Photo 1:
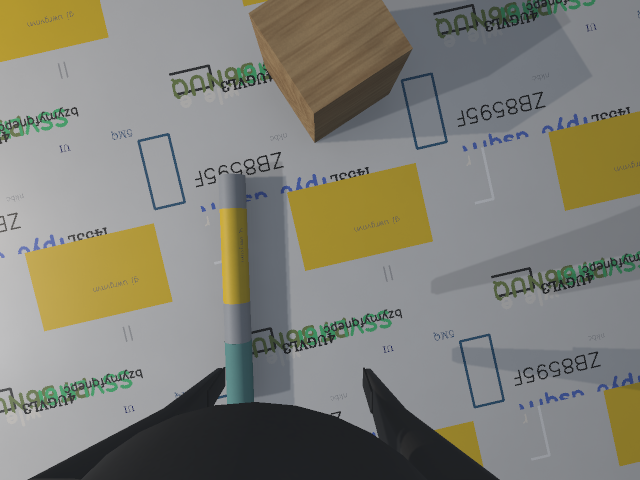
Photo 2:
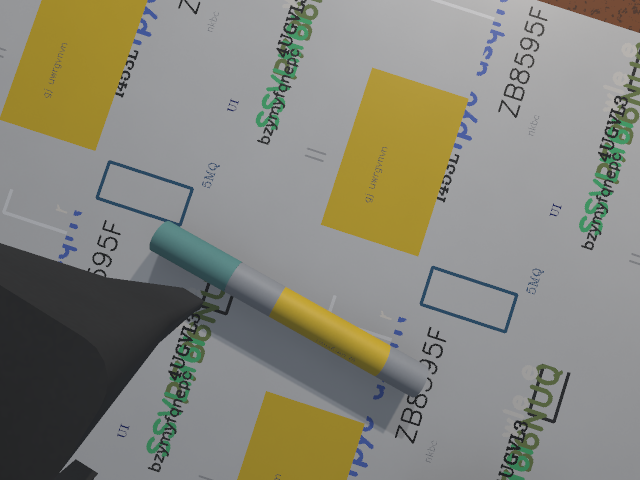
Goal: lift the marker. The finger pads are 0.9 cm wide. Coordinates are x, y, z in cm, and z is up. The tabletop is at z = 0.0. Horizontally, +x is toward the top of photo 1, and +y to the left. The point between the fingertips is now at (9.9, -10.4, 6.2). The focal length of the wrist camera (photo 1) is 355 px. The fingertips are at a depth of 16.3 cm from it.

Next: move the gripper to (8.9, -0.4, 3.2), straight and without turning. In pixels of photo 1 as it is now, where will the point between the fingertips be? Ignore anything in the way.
(114, 372)

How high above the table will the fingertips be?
3.2 cm

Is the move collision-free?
Yes.
